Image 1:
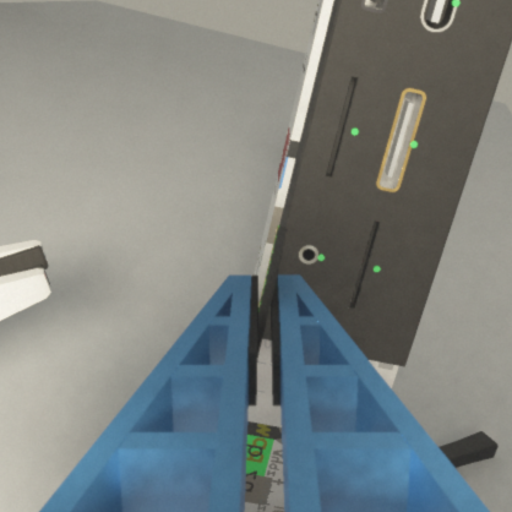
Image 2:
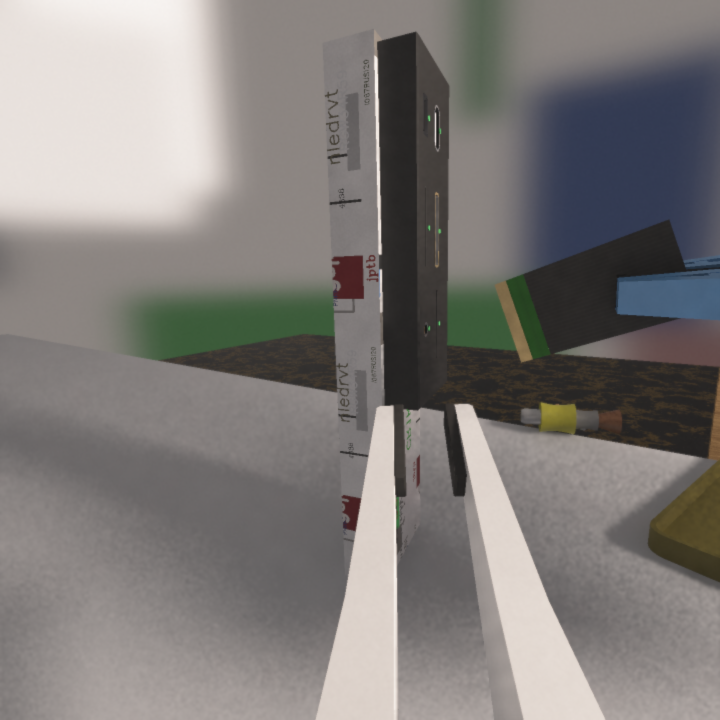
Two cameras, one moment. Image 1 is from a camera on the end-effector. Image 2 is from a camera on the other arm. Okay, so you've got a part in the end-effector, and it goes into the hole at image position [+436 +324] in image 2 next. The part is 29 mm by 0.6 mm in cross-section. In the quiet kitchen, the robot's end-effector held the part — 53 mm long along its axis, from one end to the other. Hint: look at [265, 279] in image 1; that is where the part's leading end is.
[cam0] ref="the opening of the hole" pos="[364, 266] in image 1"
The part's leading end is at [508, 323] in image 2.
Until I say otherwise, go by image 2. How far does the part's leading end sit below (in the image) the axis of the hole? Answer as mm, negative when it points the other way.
-0.8

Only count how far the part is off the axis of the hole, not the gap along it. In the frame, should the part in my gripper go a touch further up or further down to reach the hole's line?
down

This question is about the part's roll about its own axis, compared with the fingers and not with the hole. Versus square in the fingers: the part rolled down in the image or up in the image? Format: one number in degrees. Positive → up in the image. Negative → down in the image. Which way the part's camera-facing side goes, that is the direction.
13

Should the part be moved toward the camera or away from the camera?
away from the camera

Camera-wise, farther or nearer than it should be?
Nearer

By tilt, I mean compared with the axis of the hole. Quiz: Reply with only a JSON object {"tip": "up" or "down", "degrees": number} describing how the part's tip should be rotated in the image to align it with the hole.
{"tip": "up", "degrees": 20}

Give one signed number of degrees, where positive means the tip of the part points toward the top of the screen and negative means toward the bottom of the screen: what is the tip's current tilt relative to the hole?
-20

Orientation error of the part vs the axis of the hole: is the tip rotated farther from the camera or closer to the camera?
farther

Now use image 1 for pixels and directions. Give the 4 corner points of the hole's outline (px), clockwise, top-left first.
[374, 221], [379, 222], [354, 308], [349, 307]

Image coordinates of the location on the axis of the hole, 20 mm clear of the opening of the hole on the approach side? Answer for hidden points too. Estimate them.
[373, 295]

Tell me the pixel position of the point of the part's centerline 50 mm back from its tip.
[269, 302]

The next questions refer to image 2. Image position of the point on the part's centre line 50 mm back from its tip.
[674, 269]

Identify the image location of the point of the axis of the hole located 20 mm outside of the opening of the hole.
[481, 325]

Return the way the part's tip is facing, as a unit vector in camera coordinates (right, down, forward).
[-0.82, 0.28, 0.49]

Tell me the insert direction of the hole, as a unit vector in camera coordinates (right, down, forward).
[-0.91, -0.05, 0.40]

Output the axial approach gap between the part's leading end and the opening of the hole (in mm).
33.7 mm

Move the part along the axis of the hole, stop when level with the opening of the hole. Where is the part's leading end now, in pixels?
[415, 322]

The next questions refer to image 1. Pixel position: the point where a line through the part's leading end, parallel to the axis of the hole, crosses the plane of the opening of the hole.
[266, 231]

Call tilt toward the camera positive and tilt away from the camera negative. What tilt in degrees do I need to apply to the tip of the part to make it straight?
+20°

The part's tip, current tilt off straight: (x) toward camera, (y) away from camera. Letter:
y
